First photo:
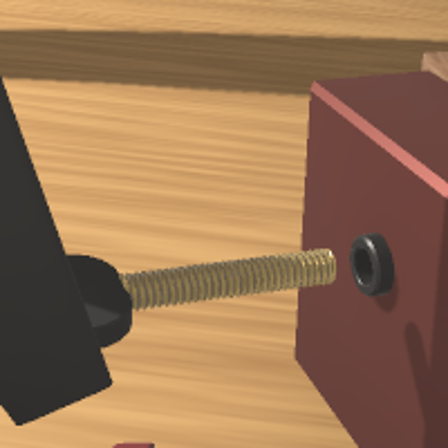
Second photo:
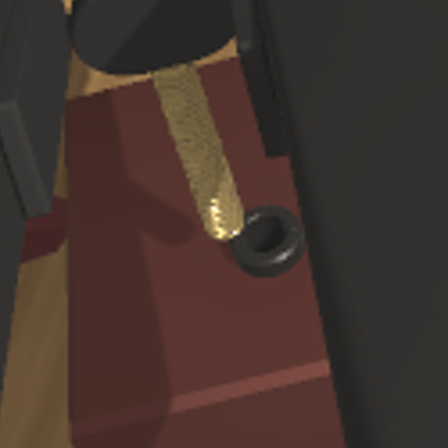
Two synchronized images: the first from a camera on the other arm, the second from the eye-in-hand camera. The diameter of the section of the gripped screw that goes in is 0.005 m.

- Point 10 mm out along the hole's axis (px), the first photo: (299, 278)
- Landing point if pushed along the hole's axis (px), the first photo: (377, 257)
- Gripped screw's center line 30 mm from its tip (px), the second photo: (165, 47)
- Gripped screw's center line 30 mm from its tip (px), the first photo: (109, 294)
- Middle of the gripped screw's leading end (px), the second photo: (225, 223)
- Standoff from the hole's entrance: 7 mm
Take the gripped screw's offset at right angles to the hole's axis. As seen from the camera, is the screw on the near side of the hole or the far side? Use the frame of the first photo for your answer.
near
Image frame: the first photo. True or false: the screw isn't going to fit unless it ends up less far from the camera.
False
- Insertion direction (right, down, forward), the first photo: [0.91, -0.17, 0.38]
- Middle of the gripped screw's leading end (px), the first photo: (329, 265)
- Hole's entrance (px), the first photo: (362, 266)
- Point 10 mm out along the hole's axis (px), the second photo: (247, 177)
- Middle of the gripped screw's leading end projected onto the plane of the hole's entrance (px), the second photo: (238, 263)
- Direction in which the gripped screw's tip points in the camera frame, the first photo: [0.91, -0.13, 0.40]
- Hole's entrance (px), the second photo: (264, 232)
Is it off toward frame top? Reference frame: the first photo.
Yes
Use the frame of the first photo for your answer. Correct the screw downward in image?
Yes
